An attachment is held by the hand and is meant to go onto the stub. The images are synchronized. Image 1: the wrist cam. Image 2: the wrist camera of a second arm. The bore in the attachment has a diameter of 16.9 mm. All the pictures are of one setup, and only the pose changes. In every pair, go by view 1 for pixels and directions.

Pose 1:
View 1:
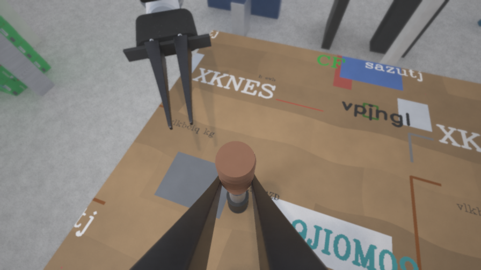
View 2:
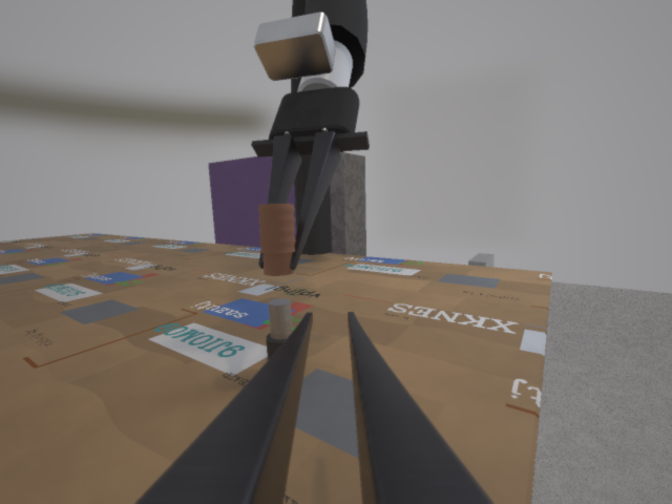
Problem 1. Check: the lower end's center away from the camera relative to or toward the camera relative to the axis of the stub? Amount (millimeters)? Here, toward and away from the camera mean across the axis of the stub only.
toward, 1.9 mm
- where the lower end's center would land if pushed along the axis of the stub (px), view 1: [237, 189]

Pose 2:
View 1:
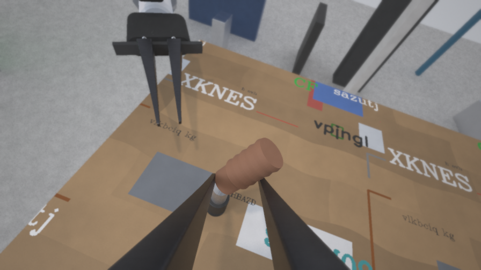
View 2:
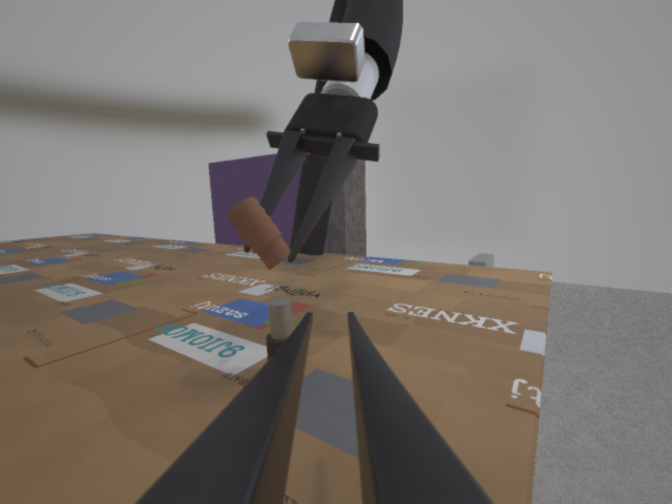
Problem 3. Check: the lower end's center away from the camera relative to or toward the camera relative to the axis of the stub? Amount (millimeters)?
toward, 6.3 mm
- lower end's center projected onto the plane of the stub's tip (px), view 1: [221, 194]
